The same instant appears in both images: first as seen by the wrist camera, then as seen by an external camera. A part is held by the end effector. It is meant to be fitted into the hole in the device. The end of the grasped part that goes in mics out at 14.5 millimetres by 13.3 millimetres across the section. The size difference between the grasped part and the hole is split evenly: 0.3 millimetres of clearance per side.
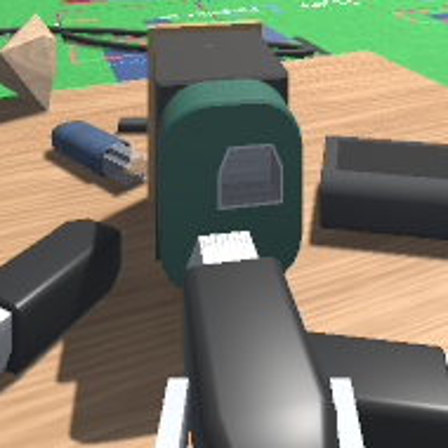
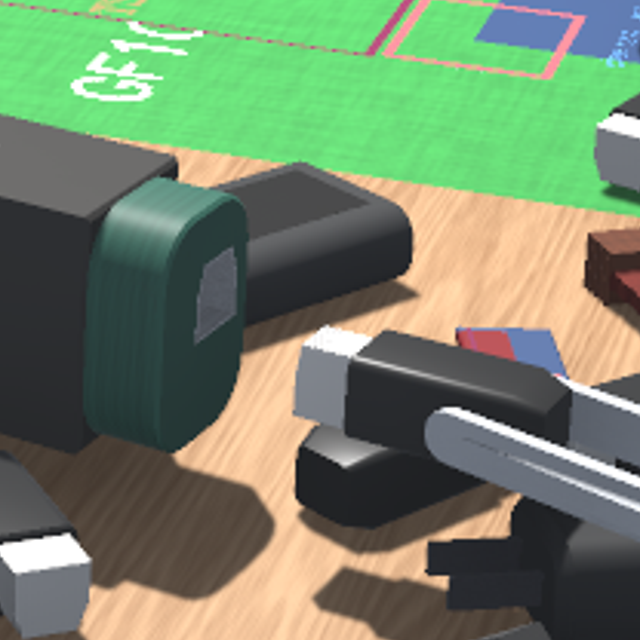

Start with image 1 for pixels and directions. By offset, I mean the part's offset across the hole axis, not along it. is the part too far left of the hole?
yes

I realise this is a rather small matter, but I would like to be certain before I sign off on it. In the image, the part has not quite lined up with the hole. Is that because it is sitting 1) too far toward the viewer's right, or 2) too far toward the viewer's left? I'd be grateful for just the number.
2

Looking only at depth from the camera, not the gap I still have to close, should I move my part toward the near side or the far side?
Toward the near side.

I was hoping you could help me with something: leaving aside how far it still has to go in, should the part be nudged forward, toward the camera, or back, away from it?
forward
